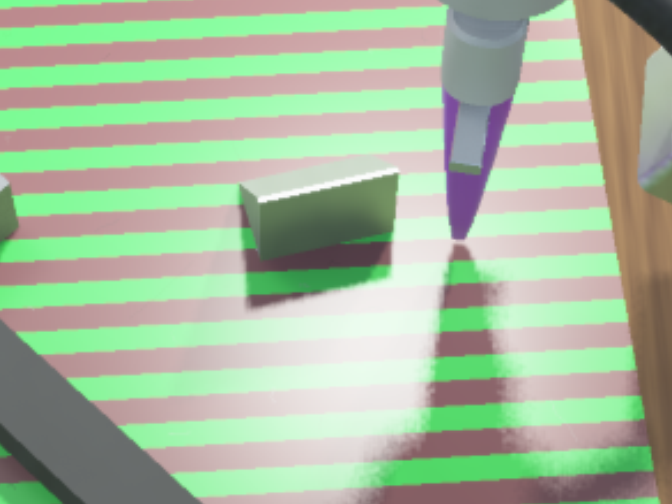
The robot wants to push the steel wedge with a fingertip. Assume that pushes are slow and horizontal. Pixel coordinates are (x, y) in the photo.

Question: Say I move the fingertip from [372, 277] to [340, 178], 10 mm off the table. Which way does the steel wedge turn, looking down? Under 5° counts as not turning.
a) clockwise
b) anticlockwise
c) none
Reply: b
